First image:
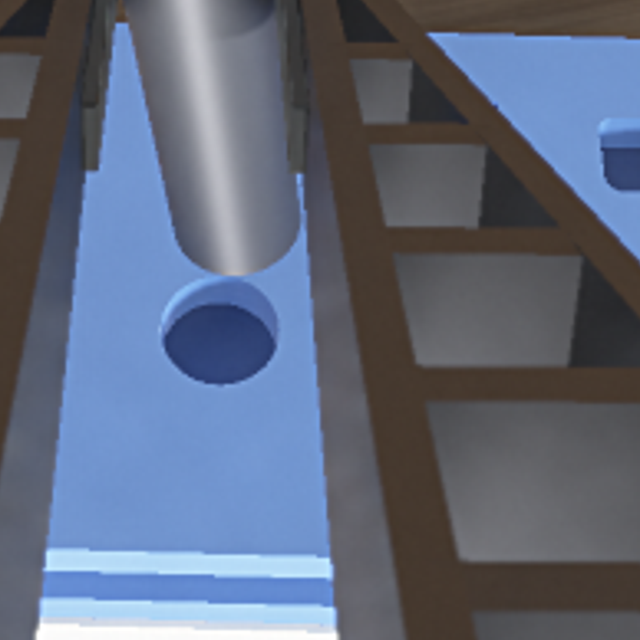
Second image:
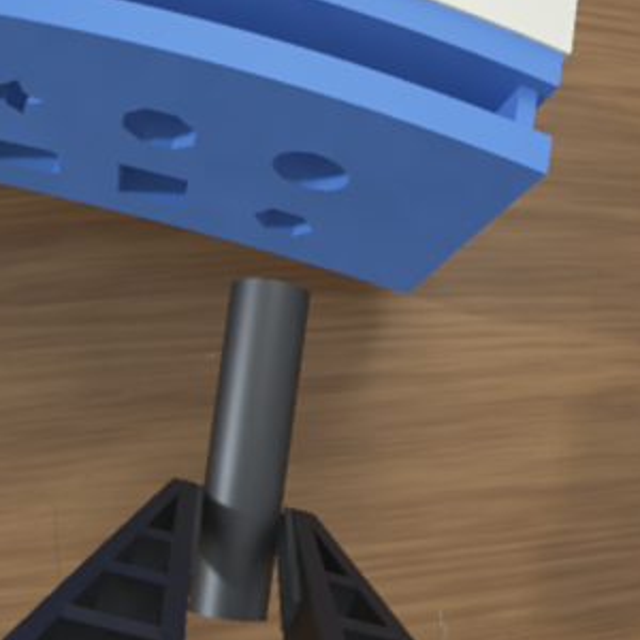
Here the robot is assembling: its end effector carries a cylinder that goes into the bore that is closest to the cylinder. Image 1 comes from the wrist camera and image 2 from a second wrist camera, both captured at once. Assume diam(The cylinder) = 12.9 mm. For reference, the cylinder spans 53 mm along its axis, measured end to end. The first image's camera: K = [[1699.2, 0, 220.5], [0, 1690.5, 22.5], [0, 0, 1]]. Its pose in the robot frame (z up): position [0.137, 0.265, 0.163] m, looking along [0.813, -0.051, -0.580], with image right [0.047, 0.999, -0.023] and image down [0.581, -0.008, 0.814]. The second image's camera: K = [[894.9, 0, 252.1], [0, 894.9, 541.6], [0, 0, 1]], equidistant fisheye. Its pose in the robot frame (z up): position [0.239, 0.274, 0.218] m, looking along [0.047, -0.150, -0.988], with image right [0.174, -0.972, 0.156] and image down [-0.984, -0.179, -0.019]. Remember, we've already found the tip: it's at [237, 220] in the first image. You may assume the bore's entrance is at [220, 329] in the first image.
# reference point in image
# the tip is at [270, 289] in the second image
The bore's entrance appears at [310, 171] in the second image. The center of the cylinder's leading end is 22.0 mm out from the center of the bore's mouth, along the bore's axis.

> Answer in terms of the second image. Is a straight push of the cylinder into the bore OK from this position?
Not yet. Swing the cylinder's rear end 6° left and 5° closer to the camera, pivoting on its tip. Shift the cylinder 1.4 mm right and 1.5 mm closer to the camera. Then guide it straight in.
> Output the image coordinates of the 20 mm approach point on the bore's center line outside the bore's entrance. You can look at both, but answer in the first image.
[223, 244]
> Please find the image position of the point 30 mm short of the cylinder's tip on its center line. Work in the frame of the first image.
[205, 30]
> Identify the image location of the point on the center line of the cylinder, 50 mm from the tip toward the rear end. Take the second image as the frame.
[229, 596]
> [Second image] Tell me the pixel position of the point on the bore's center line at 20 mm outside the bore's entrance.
[283, 277]
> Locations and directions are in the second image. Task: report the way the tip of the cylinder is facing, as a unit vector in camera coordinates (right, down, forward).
[0.13, -0.99, -0.04]
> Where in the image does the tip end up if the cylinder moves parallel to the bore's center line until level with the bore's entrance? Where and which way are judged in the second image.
[301, 173]
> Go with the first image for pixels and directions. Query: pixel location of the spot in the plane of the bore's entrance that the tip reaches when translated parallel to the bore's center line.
[231, 316]
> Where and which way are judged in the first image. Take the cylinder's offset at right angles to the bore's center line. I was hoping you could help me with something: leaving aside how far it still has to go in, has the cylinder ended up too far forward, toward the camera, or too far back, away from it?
back
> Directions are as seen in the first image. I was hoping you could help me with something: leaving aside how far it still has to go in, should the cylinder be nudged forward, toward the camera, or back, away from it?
forward
